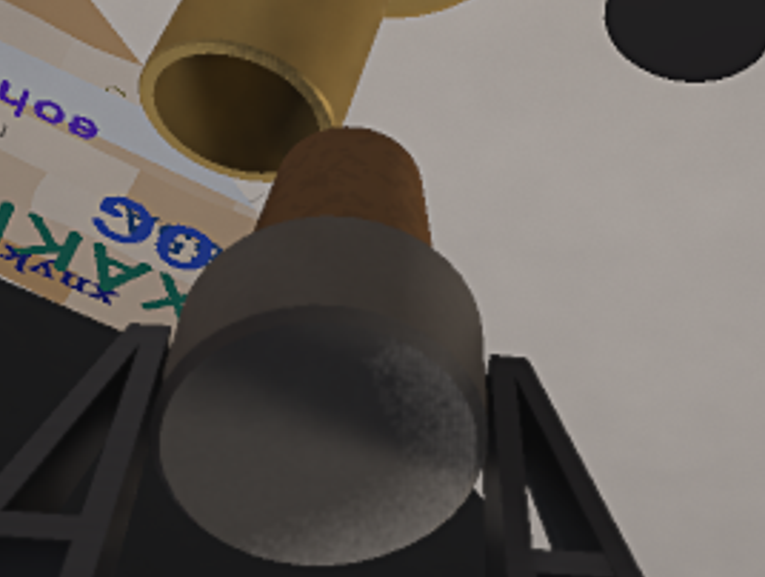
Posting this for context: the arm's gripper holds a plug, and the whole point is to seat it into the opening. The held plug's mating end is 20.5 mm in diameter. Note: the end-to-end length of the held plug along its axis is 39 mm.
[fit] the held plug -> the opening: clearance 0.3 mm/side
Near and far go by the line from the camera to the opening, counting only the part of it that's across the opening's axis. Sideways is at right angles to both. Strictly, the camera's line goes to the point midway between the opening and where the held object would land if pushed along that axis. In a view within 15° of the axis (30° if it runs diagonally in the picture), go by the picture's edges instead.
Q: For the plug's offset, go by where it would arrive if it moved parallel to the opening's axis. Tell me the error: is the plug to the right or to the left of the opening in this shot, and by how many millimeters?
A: To the right, 16 millimeters
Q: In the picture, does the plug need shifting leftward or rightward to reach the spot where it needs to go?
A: It needs shifting leftward.
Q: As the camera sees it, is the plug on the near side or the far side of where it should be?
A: the near side
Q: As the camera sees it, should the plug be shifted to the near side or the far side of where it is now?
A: the far side
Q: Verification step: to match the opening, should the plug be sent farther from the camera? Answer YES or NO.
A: YES
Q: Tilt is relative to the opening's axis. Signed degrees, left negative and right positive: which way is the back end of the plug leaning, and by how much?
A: +6°
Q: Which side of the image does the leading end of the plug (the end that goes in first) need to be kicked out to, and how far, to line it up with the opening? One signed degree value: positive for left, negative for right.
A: -6°
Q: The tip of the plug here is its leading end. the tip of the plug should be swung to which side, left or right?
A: right
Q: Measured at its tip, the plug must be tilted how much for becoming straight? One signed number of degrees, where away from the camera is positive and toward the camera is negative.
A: -20°
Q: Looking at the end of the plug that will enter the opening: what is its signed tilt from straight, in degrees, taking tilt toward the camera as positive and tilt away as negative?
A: -20°
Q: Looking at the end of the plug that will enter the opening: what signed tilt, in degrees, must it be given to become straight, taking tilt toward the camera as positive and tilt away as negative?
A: 20°
